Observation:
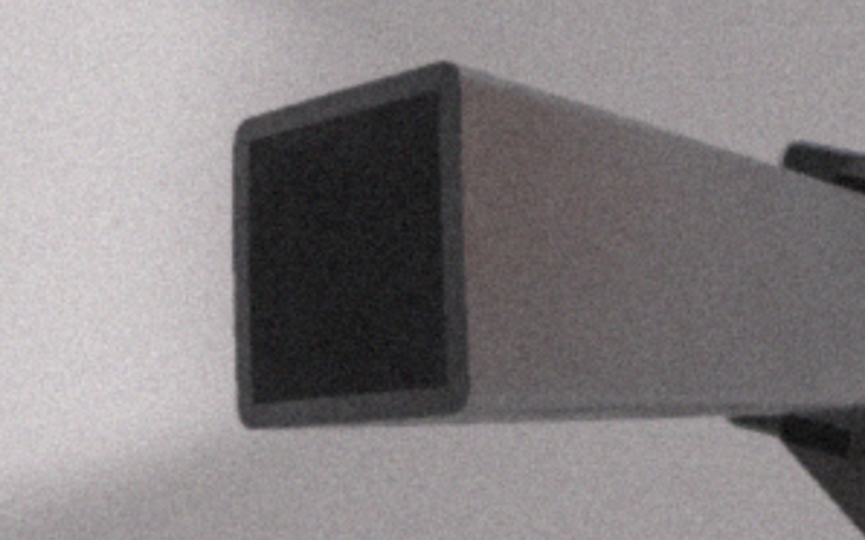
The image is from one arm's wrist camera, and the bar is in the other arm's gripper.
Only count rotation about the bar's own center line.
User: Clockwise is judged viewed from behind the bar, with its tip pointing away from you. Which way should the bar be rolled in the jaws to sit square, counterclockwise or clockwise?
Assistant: Counterclockwise

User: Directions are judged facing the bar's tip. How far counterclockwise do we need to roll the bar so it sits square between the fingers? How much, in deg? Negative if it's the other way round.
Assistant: -17
